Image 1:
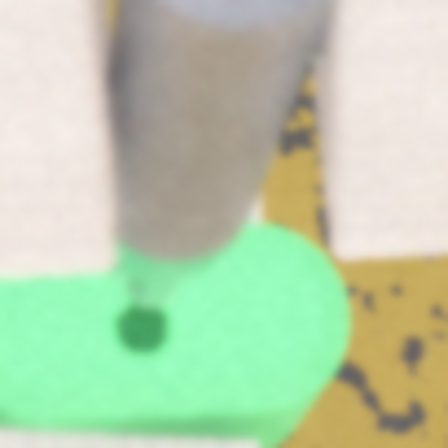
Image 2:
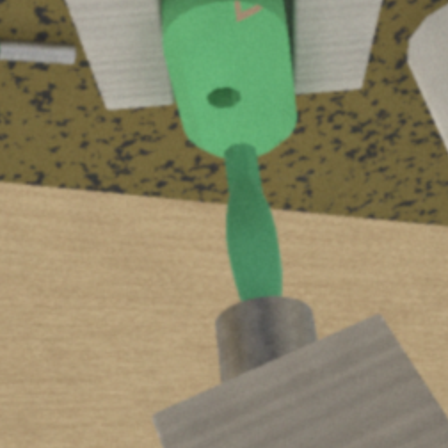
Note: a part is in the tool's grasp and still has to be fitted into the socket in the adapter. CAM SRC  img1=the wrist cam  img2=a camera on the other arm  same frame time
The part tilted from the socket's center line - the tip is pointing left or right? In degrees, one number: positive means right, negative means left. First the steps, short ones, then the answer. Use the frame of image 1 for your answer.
Tip at [149, 282]
30 mm back along its center line: [187, 133]
If it were straight, that would be at [188, 154]
The difference has a component of 0.7 px left
At about 17.16 px/mm, that's 0.7 / 17.16 = 0.0 mm
Its rear end leans asin(0.0 / 30) = 0° that way
So: 0
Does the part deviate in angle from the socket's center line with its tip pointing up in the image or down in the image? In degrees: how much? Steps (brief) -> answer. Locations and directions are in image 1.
Tip at [149, 282]
30 mm back along its center line: [187, 133]
If it were straight, that would be at [188, 154]
The difference has a component of 20.7 px up in the image
At about 16.22 px/mm, that's 20.7 / 16.22 = 1.3 mm
Its rear end leans asin(1.3 / 30) = 2° that way, so its tip points down in the image
So: 2° down
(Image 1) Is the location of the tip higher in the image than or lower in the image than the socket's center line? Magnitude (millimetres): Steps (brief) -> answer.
Tip at [149, 282], socket at [142, 328]
Gap along the axis ≈ 8.3 mm
Pushed straight in, it lands at [141, 310]
Its miss has a component of 17.9 px up in the image
Scale that way ≈ 13.07 px/mm
Offset = 17.9 / 13.07 = 1.4 mm
So: 1.4 mm higher
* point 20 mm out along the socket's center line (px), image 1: [164, 258]
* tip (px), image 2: [240, 152]
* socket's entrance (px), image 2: [224, 97]
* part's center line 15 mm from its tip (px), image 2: [256, 268]
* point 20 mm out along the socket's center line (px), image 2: [235, 243]
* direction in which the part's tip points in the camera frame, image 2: [-0.09, -0.76, 0.65]
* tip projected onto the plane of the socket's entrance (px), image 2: [235, 96]
